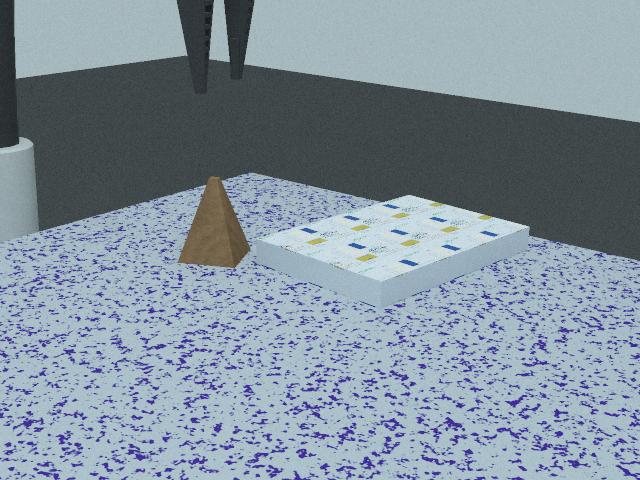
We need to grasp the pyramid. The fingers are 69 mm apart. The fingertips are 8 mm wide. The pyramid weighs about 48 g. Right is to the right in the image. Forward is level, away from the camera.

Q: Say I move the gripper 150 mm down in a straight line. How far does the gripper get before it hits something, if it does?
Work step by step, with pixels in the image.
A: Path of the gripper's tip: (219, 85) to (220, 257)
Height above the table: 163 mm to 14 mm
After 132 mm, a finger hits the pyramid at (231, 225).
Answer: About 132 mm
